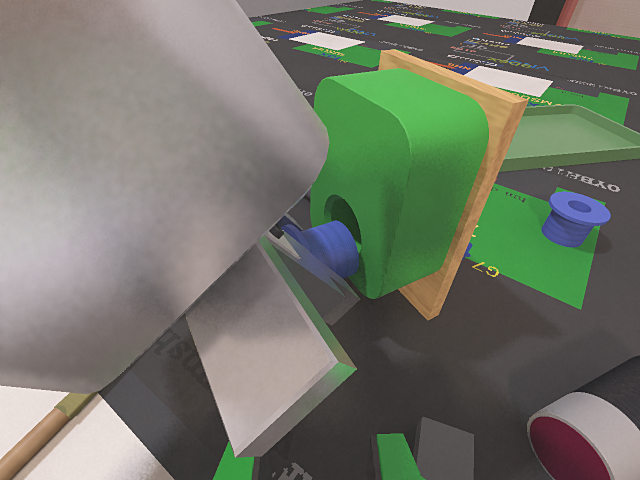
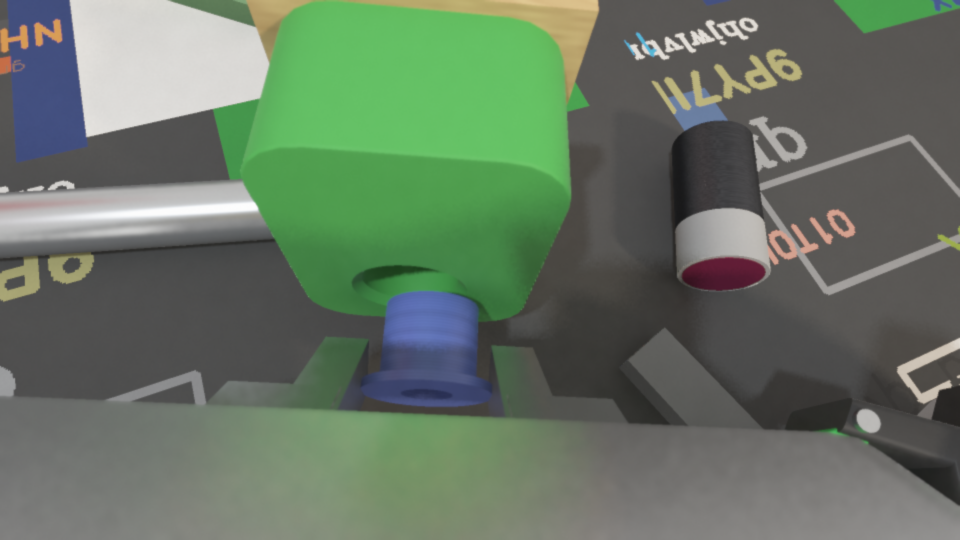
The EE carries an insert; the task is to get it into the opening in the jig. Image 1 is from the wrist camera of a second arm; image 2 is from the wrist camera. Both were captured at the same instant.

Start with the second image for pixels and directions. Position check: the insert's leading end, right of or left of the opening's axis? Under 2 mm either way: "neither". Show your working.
Leading end at [433, 308], opening at [409, 289]
Gap along the axis ≈ 2.4 mm
Pushed straight in, it lands at [433, 298]
Its miss has a component of 24.5 px right
Scale that way ≈ 4.3 px/mm
Offset = 24.5 / 4.3 = 5.7 mm
So: Right
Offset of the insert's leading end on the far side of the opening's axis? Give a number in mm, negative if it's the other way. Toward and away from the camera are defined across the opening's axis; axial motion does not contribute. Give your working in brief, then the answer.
The second image: leading end at [433, 308], opening at [409, 289]
The first image: leading end at [342, 248], opening at [341, 227]
Let g be the gap along the axis, d the offset away from the second image's camera, and s the offset to the right in the second image
s ≈ 5.7 mm
In the second image it looks 4.0 mm out along the axis: 0.93 g + 0.38 d - 0.01 s = 4.0
In the first image it looks 7.4 mm across the axis (down is positive): 0.68 d + 0.73 s = 7.4
Solving: g = 2.4 mm, d = 4.8 mm
So: 4.8
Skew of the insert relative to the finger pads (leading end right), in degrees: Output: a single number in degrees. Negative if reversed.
0
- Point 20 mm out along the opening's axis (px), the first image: [294, 243]
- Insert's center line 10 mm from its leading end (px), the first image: [319, 256]
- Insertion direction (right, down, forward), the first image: [0.87, -0.29, 0.40]
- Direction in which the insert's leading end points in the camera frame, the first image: [0.87, -0.29, 0.40]
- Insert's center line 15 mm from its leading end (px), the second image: [428, 371]
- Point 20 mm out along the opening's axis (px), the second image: [401, 376]
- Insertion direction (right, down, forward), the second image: [0.03, -0.90, 0.42]
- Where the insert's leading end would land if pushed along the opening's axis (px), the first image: [347, 246]
